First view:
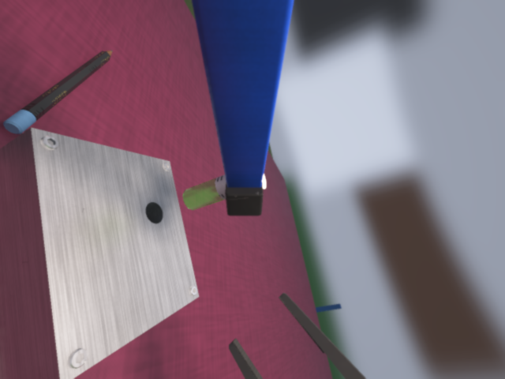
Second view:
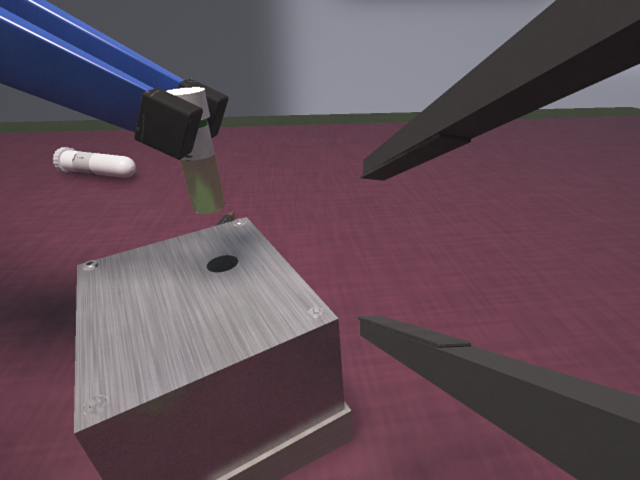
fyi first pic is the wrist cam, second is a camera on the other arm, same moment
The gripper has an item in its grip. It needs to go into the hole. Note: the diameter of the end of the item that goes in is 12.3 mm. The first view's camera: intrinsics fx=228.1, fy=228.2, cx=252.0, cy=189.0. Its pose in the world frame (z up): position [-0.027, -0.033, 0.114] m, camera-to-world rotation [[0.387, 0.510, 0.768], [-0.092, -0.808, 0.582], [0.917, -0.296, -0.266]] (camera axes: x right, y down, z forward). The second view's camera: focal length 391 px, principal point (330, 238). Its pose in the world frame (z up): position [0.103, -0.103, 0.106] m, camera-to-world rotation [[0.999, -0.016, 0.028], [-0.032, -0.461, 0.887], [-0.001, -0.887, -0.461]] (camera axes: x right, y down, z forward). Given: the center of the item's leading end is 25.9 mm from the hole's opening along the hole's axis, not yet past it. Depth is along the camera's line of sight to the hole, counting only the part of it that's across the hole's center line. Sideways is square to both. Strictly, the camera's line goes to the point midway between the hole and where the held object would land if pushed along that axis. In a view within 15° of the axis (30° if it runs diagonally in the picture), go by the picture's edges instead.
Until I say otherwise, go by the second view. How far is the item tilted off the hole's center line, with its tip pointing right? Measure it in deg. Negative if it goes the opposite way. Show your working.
Tip at (209, 207)
30 mm back along its center line: (191, 131)
If it were straight, that would be at (191, 131)
The difference has a component of 0.2 px right
At about 2.93 px/mm, that's 0.2 / 2.93 = 0.1 mm
Its tail end leans asin(0.1 / 30) = 0° that way
Answer: 0
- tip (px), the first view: (189, 199)
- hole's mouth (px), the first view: (154, 212)
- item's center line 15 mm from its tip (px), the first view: (211, 191)
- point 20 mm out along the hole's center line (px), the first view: (181, 203)
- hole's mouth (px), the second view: (222, 263)
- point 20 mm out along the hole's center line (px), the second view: (212, 221)
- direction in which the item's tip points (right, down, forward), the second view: [0.06, 0.87, 0.49]
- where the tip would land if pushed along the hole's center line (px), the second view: (222, 263)
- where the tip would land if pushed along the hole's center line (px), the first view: (154, 212)
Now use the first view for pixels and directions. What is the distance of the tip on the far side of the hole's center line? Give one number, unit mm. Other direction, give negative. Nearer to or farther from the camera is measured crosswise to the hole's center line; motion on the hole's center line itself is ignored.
0.3
